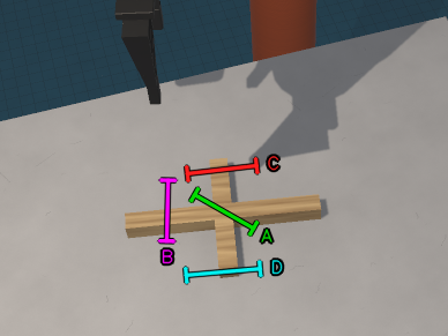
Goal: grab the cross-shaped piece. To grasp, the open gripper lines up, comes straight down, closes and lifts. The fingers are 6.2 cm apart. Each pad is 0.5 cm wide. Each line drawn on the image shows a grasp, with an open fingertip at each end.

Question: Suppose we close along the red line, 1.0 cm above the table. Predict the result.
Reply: It's held firmly, and lifts cleanly.
